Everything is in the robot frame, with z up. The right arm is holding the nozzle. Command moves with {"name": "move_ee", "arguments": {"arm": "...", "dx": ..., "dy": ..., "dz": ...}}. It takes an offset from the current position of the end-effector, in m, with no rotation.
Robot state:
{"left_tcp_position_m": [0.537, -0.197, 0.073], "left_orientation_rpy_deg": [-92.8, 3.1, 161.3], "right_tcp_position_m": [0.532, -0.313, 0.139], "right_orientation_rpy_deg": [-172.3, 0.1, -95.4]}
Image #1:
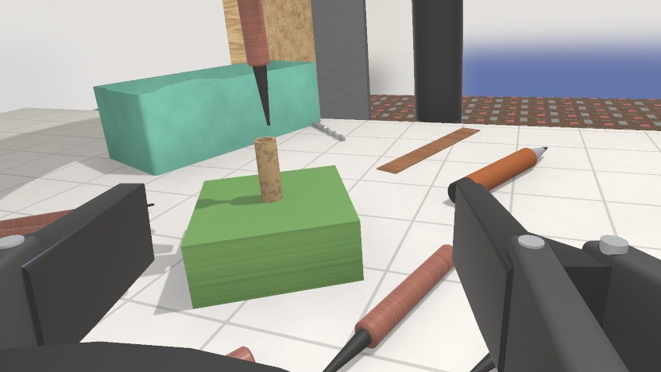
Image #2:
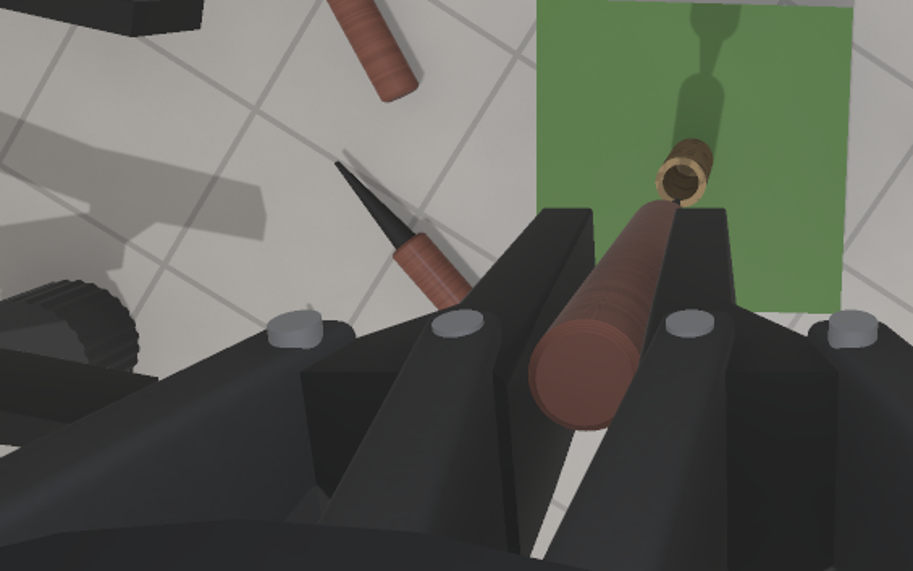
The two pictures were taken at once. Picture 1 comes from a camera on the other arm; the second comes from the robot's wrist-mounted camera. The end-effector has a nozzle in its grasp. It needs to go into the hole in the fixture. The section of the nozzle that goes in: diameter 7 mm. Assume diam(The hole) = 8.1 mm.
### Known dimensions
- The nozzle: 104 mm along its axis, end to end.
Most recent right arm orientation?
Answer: [-172.3, 0.1, -95.4]
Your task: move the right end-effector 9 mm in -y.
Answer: {"name": "move_ee", "arguments": {"arm": "right", "dx": 0.000, "dy": -0.009, "dz": 0.000}}
